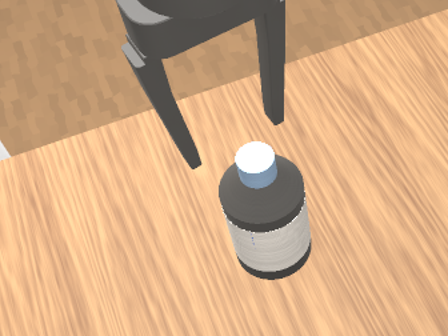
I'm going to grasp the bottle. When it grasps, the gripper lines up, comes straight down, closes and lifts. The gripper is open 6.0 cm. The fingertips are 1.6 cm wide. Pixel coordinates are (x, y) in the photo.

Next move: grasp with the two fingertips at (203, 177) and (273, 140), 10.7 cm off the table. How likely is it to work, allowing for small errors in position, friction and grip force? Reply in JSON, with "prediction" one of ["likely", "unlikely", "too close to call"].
{"prediction": "unlikely"}
